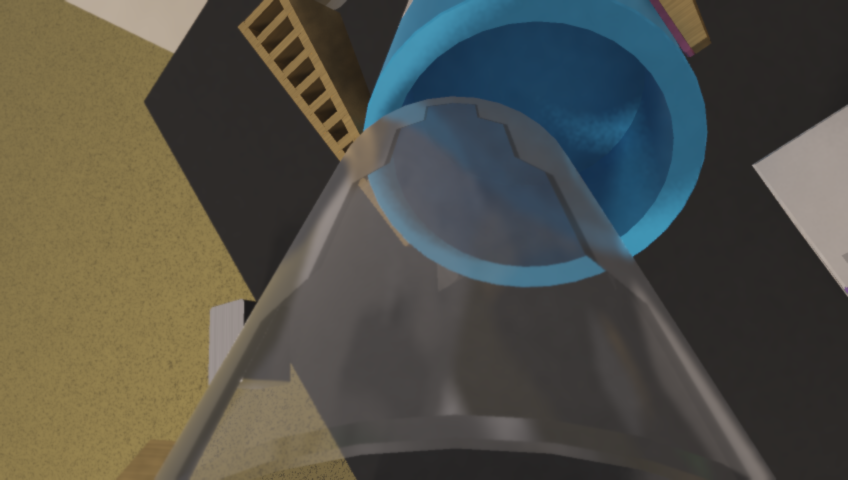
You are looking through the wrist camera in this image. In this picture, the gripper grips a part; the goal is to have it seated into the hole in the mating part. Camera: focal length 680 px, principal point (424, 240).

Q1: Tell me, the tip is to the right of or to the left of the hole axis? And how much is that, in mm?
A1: left, 15.4 mm
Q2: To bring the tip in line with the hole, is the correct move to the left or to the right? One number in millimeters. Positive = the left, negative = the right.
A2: -15.4
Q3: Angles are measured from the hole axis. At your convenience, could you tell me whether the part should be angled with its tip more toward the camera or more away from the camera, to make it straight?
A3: Toward
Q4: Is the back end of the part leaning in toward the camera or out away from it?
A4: toward
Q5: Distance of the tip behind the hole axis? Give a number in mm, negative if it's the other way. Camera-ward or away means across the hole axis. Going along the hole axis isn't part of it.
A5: 7.4
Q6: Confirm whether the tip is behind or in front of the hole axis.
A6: behind
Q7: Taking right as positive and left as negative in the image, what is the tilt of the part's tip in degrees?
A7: -4°
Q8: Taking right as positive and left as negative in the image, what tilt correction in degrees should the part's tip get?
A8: 4°
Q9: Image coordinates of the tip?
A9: (454, 217)
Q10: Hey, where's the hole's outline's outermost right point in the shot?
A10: (671, 162)
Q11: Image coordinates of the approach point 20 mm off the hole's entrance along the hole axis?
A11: (531, 210)
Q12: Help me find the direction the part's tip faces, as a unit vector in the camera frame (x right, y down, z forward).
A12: [0.03, -0.52, 0.85]
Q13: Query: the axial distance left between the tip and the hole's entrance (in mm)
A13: 12.5 mm
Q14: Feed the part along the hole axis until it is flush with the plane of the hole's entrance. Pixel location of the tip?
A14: (457, 185)
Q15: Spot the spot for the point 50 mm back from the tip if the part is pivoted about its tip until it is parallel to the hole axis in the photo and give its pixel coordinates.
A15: (432, 404)
